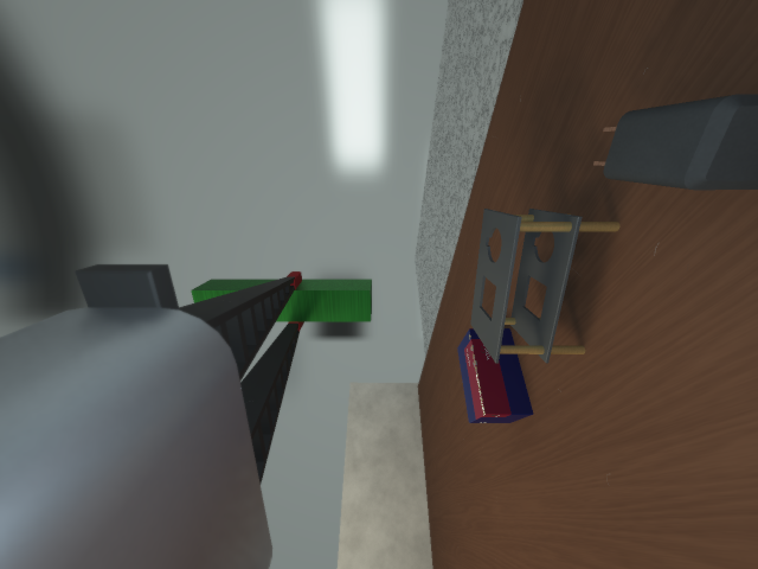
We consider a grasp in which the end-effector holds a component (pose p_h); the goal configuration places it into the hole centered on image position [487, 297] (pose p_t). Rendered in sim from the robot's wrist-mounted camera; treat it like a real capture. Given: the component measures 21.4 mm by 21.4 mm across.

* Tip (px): [371, 299]
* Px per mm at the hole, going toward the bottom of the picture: 1.6
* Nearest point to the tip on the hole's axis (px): [370, 297]
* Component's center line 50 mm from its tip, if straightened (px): [295, 299]
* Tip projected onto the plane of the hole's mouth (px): [480, 299]
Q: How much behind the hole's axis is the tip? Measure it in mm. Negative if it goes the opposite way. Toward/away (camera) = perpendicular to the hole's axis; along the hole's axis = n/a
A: 11.9
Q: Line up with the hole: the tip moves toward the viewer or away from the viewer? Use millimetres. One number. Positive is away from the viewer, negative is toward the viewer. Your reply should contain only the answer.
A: -11.9
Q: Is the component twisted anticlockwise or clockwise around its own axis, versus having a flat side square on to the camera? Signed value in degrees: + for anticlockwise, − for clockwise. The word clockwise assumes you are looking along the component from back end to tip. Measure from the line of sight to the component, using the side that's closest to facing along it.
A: -22.5
